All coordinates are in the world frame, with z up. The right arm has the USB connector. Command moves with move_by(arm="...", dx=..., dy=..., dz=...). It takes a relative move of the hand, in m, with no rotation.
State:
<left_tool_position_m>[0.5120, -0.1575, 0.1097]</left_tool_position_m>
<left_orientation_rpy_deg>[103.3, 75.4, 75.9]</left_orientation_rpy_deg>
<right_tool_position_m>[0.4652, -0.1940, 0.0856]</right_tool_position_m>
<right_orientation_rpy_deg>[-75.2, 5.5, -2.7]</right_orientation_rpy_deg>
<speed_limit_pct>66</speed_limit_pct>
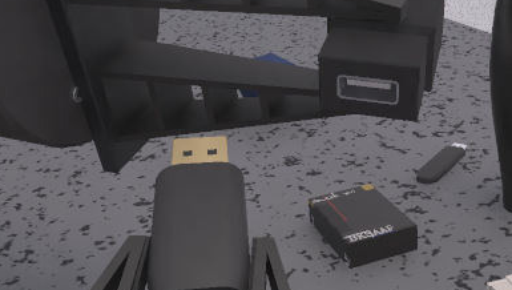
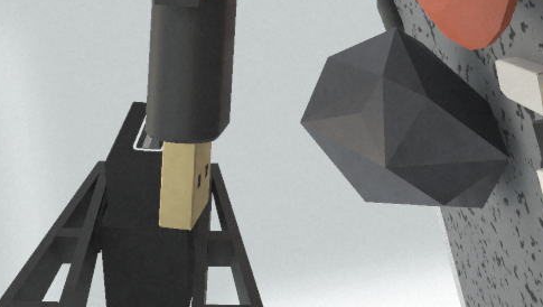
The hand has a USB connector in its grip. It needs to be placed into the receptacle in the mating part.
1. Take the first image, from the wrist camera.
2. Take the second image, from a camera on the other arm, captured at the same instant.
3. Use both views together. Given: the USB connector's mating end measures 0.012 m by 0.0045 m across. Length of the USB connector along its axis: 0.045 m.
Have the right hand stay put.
move_by(arm="right", dx=0.0000, dy=0.0000, dz=0.0000)
